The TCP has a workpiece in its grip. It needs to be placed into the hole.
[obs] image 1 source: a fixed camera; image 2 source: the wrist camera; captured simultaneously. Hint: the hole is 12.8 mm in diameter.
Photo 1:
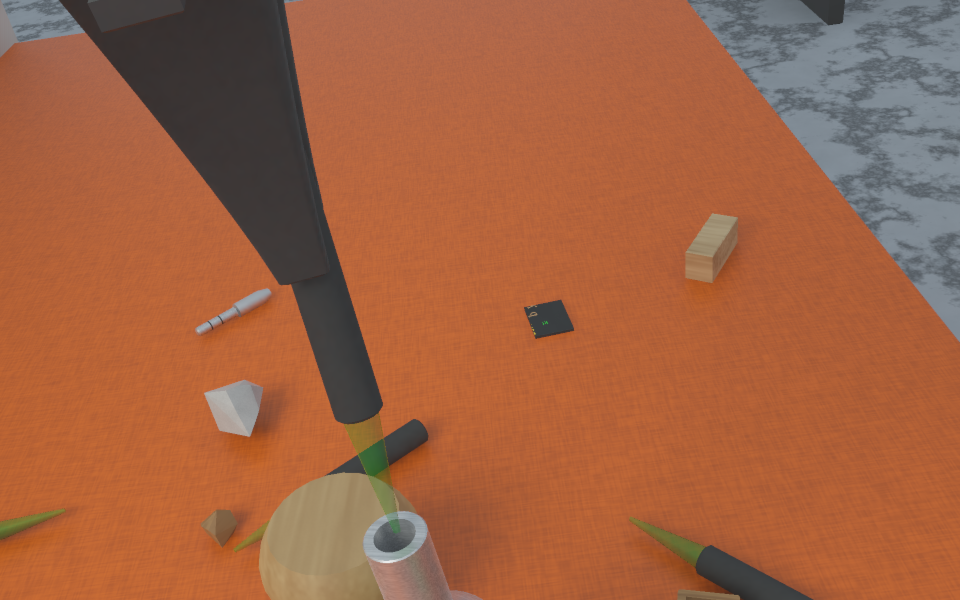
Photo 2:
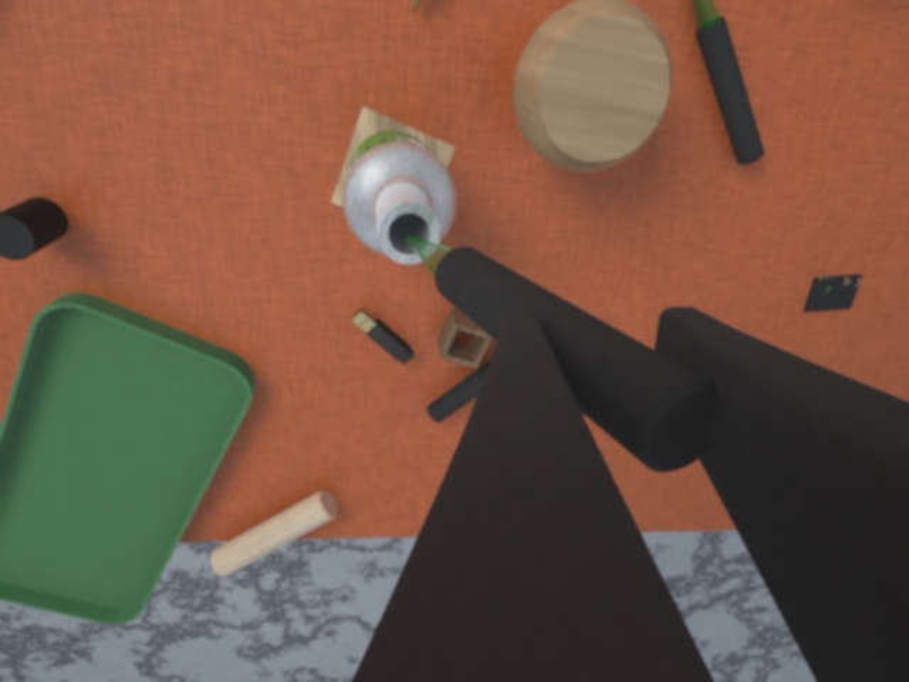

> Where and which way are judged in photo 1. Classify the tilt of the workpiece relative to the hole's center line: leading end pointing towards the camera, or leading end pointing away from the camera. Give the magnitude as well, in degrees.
towards, 14.6°

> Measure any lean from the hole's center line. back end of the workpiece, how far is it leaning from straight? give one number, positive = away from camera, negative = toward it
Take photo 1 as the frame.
+14.6°

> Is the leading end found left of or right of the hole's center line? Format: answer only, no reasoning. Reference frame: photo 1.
right

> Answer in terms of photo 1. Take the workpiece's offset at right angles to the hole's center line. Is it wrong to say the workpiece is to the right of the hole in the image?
No
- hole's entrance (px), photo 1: (394, 535)
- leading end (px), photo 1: (397, 531)
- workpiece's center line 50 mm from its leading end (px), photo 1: (348, 376)
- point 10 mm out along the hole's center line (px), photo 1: (385, 511)
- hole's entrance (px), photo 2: (409, 234)
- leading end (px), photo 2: (409, 239)
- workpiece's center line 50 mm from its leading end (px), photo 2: (479, 287)
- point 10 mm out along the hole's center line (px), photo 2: (411, 242)
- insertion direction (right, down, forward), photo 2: [-0.14, -0.41, 0.90]
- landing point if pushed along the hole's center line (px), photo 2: (409, 237)
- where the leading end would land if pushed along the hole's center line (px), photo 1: (398, 534)

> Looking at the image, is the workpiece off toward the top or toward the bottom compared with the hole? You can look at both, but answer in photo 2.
It's off toward the bottom of the image.

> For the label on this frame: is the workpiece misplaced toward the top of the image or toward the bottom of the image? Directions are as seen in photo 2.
Bottom
